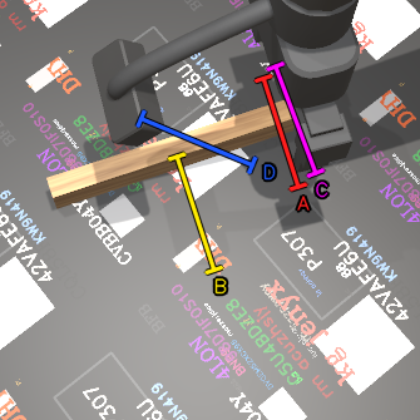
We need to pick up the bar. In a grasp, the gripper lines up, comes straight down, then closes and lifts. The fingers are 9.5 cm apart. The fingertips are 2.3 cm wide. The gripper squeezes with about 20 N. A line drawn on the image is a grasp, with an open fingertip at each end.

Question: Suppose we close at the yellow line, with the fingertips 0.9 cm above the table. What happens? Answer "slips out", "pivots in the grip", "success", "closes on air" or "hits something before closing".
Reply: hits something before closing
